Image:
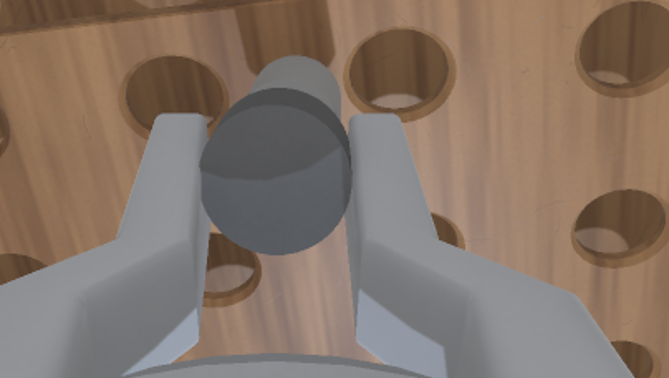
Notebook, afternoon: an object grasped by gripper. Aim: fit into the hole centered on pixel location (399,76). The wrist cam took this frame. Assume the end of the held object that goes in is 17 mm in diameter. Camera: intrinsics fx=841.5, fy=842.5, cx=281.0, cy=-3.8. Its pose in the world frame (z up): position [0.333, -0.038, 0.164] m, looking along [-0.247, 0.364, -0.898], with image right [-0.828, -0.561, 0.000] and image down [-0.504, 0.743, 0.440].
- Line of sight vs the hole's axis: 32°
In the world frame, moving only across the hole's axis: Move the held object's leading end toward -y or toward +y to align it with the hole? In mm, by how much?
-y, 12.9 mm
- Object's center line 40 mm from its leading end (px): (279,162)
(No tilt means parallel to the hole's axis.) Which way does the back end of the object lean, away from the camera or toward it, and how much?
Toward the camera, 21 degrees.
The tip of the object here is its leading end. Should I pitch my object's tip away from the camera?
No.
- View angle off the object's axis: 13°
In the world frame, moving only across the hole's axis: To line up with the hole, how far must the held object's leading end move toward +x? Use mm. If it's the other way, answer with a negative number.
-15.4
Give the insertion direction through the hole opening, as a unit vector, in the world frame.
[0.00, 0.00, -1.00]
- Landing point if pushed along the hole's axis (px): (295,84)
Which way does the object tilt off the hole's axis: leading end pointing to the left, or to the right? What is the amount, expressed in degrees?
Right, 2°
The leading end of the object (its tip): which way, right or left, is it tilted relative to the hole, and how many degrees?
Right, 2°
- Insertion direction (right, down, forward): [0.00, -0.44, 0.90]
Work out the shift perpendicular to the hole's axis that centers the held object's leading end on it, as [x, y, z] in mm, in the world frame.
[-15.4, -12.9, 0.0]
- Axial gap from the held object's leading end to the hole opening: 5.0 mm
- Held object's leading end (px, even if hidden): (296,99)
